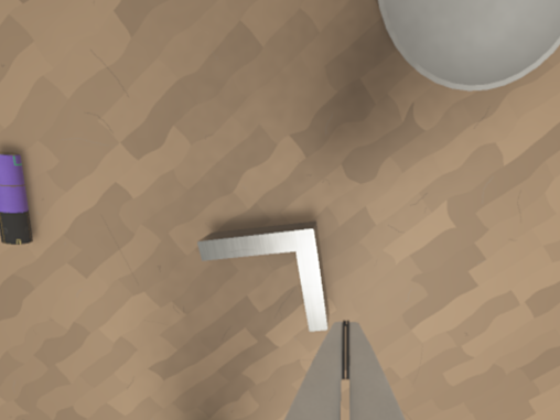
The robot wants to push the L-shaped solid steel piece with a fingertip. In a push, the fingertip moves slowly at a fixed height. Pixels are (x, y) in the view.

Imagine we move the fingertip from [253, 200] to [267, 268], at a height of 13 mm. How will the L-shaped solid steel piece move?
It slides, and turns counterclockwise by about 15° (seen from above).
